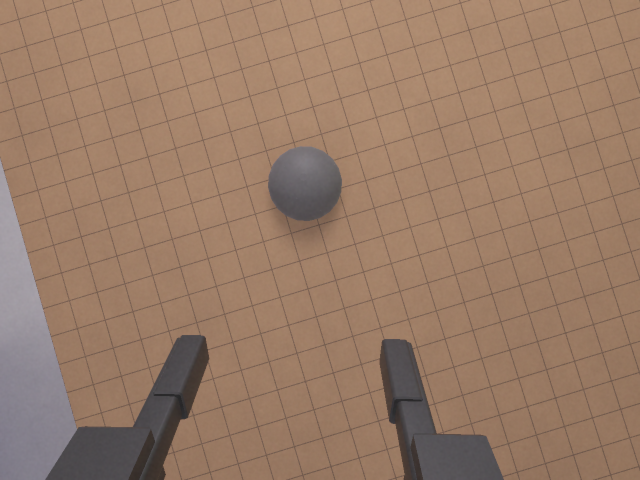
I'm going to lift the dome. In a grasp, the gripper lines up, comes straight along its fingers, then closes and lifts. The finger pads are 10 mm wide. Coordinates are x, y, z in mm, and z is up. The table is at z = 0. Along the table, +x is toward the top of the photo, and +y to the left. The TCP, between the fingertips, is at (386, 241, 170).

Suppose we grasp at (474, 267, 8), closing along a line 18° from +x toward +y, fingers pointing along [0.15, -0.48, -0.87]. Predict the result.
It slips out as the fingers close.
